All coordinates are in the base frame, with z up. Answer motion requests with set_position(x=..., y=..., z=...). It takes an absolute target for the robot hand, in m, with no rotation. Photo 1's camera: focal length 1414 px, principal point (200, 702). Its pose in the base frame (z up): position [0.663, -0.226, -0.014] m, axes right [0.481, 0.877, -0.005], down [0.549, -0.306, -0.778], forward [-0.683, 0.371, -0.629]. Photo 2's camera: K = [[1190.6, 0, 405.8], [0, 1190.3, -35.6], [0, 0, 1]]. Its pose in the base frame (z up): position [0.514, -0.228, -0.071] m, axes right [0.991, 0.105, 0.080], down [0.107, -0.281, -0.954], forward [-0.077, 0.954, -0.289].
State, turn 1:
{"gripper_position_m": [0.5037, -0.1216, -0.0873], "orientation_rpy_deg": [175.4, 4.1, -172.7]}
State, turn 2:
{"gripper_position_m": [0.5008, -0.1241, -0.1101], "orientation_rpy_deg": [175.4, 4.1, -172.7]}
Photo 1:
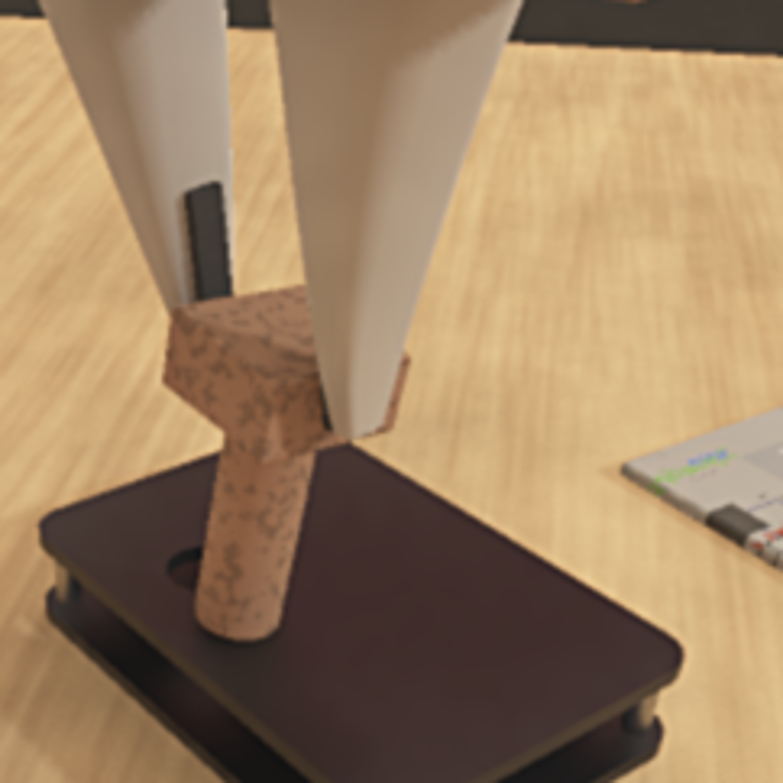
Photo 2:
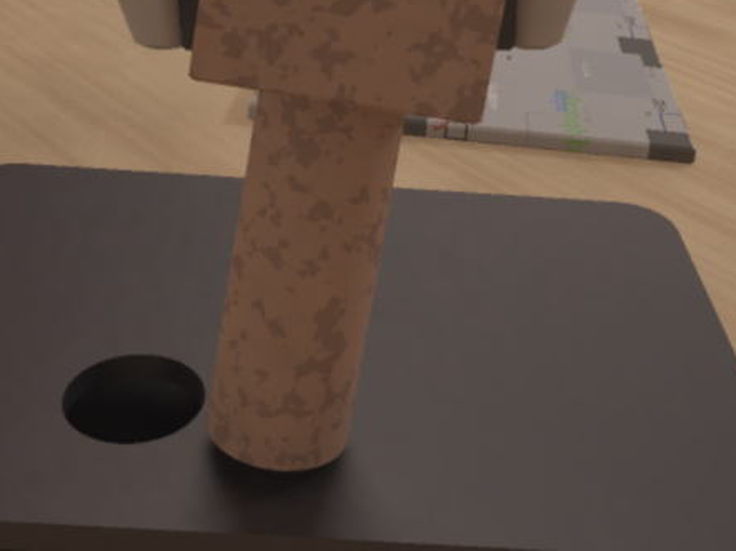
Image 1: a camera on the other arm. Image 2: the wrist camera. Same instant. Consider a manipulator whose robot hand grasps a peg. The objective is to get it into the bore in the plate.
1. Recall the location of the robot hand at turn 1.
[0.5037, -0.1216, -0.0873]
